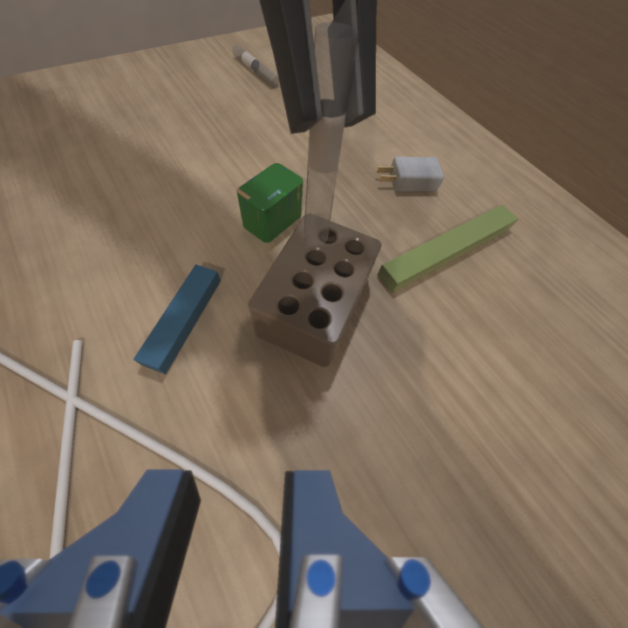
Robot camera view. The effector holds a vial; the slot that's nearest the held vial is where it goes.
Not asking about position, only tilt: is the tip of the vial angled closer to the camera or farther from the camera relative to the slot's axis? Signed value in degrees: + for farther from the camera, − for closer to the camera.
-4
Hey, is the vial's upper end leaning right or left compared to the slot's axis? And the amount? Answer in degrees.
Left, 1 degree
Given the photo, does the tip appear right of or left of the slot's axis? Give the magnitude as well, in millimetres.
Right, 5 mm
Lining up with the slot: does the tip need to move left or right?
Left
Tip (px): [315, 237]
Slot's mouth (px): [302, 279]
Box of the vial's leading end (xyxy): [304, 230, 326, 245]
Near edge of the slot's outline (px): [302, 288]
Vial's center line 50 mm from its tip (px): [325, 144]
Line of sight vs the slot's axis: 33 degrees
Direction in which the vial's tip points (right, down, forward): [-0.07, 0.51, 0.86]
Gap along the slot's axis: 41 mm
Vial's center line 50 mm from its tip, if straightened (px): [325, 150]
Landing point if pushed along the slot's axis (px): [310, 280]
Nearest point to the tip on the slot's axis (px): [306, 237]
